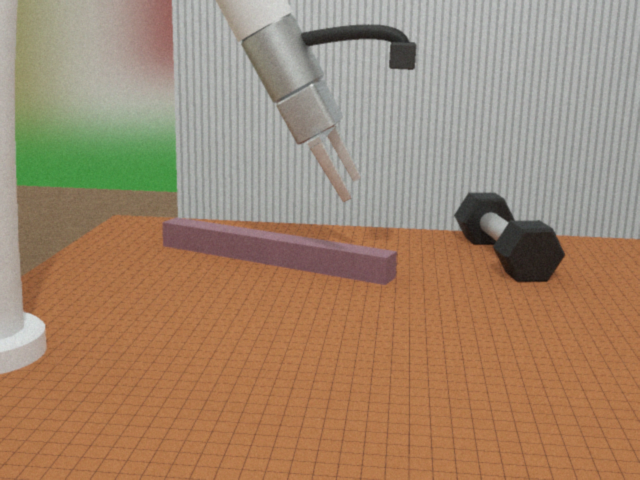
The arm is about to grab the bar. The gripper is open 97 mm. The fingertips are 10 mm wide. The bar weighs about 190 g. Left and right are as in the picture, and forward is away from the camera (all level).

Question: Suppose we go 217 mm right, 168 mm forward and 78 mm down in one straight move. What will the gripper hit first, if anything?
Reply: The dumbbell
